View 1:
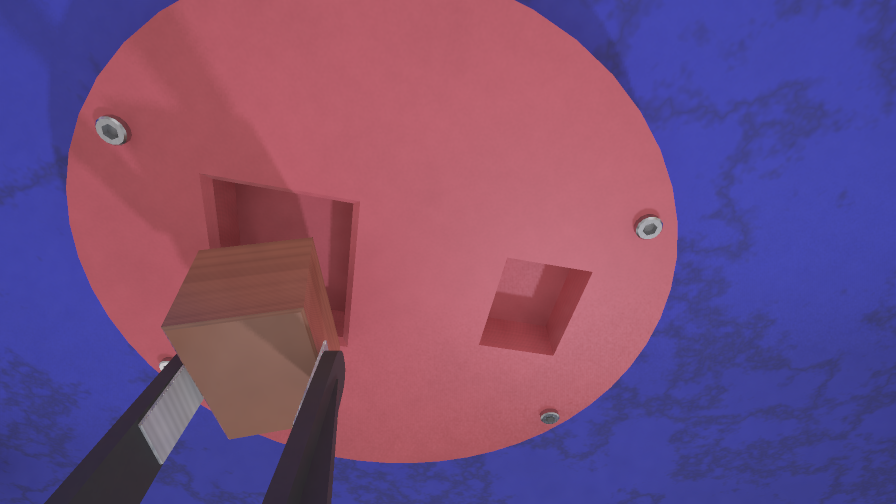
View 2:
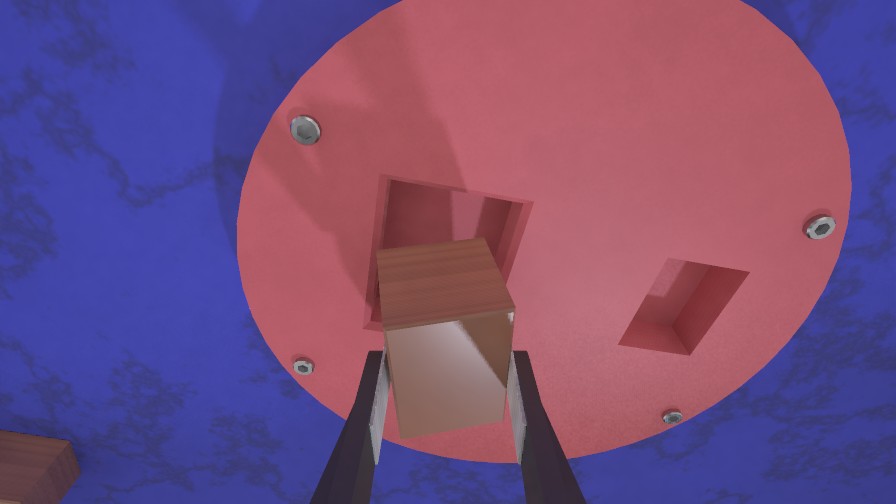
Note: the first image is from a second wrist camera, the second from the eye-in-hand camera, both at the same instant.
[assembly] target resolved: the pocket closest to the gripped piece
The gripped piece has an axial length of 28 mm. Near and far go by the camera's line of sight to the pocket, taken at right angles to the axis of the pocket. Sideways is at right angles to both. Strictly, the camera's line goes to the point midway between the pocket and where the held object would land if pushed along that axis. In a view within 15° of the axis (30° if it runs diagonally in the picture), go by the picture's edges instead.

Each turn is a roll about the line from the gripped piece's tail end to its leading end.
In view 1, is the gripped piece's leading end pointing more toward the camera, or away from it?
Away
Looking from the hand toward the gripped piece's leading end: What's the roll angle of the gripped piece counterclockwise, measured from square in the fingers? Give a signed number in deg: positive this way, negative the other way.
1
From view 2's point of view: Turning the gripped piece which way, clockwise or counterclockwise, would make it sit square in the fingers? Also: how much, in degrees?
Clockwise, 1°
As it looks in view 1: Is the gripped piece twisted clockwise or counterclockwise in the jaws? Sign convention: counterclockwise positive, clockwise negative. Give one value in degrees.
1
